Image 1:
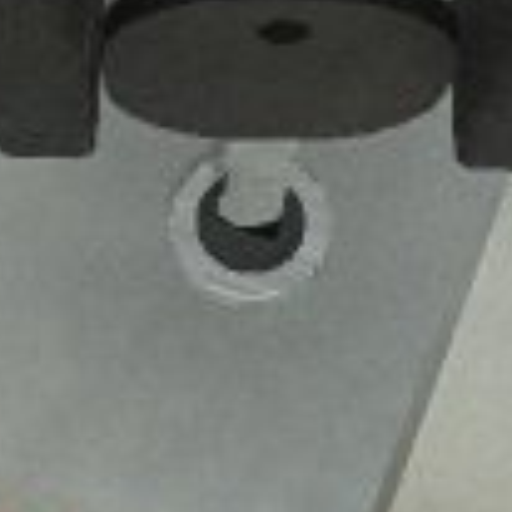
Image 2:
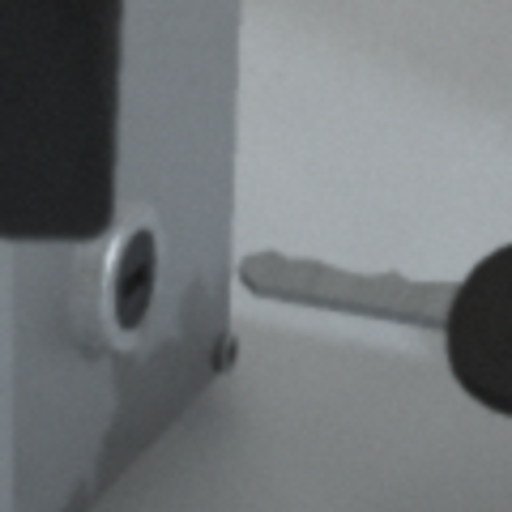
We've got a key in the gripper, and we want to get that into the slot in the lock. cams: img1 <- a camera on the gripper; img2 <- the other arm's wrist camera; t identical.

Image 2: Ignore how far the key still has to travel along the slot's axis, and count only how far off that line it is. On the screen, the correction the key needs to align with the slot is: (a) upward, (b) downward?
(b) downward
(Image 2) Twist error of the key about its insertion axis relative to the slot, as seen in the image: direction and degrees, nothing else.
counterclockwise 20.7°
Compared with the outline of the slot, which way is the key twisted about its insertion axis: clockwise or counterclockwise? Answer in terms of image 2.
It's twisted counterclockwise.
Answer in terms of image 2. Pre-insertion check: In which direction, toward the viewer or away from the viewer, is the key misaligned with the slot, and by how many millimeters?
Toward the viewer, 1.9 mm
